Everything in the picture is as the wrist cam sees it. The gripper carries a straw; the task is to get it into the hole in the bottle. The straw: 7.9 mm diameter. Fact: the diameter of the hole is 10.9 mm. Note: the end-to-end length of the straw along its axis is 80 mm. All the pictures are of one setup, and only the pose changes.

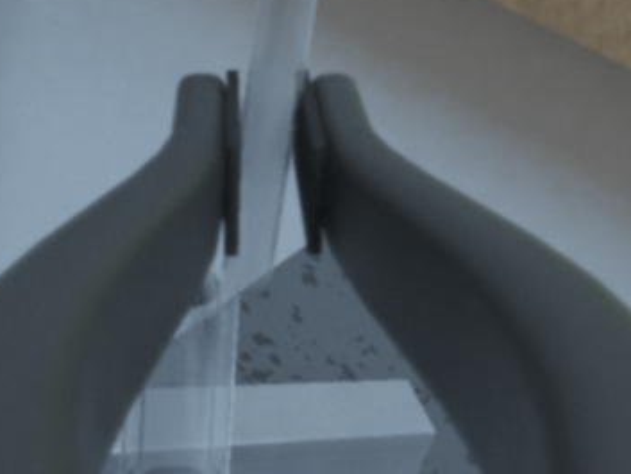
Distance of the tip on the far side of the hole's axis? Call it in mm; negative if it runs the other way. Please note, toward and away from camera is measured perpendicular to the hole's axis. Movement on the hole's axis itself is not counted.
3.2
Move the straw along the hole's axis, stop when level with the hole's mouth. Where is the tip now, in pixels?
[246, 274]
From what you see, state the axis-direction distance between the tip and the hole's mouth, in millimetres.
1.2

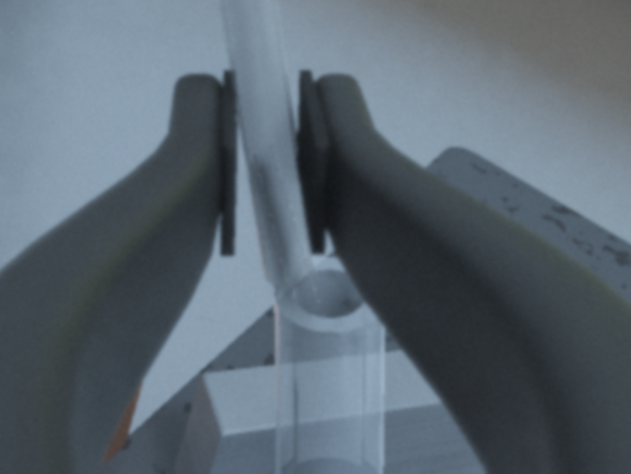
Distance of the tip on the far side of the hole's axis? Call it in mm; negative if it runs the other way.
2.5
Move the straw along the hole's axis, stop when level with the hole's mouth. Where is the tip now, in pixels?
[289, 281]
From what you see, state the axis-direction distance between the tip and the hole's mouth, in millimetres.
2.2

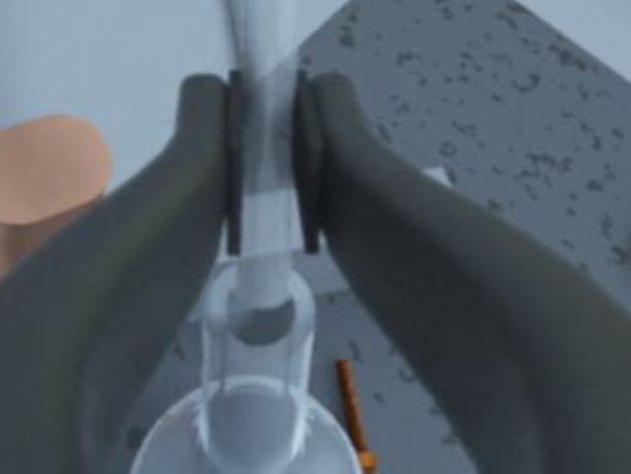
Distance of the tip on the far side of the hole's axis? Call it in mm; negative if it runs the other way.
0.0
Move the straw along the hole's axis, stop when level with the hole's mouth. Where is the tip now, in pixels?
[261, 310]
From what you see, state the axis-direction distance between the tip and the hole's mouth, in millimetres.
4.4

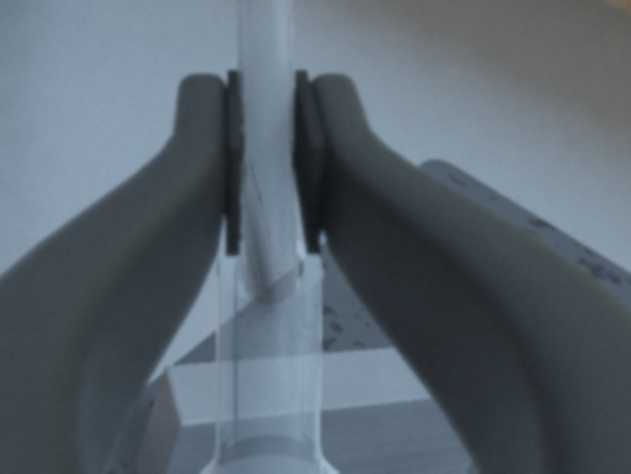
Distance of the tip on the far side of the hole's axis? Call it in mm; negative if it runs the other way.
-7.2
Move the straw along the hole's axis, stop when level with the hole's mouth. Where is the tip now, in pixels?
[270, 297]
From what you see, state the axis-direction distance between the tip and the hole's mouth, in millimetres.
1.8

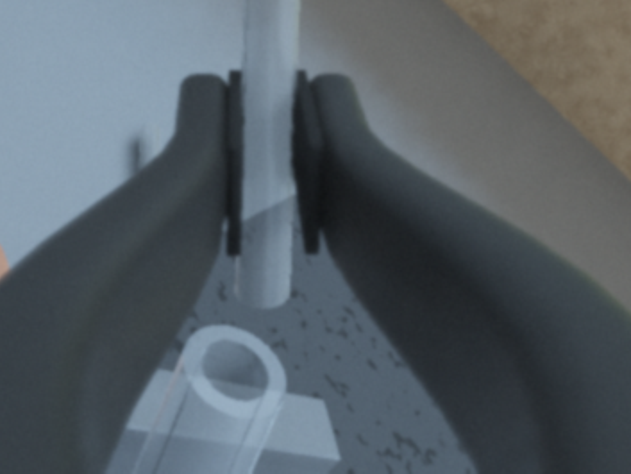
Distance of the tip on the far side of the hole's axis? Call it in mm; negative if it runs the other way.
-1.5
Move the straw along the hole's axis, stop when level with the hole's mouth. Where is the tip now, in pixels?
[227, 373]
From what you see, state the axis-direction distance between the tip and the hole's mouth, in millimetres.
14.9

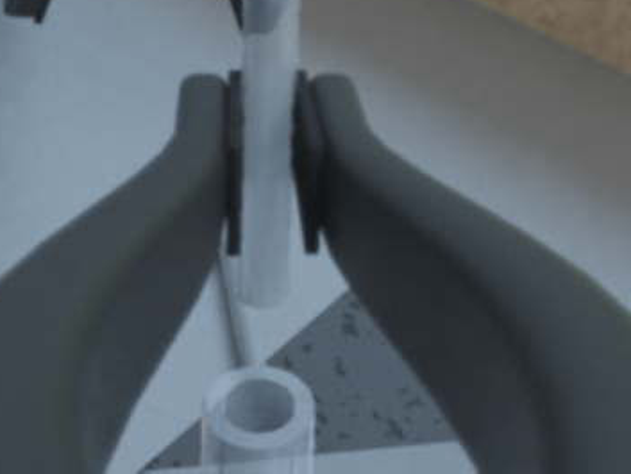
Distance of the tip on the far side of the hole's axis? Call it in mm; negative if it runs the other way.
0.0
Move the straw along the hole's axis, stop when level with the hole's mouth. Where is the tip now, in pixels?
[258, 405]
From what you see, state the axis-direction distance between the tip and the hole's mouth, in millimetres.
17.8

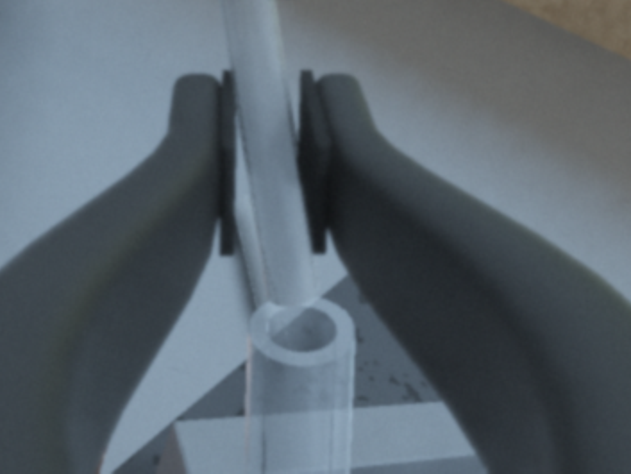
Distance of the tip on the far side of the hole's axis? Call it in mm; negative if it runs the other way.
-6.7
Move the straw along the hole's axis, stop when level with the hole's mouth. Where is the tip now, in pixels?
[290, 357]
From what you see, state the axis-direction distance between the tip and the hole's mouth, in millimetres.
10.7

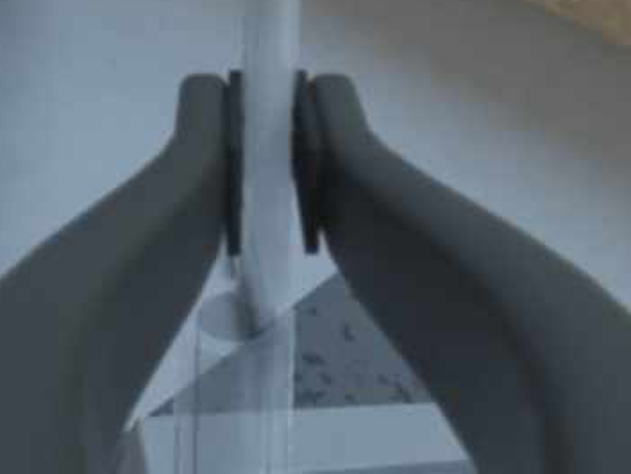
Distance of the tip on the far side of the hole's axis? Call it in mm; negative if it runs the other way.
5.2
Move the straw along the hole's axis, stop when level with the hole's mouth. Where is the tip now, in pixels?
[262, 292]
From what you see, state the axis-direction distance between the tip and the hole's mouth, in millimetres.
0.1
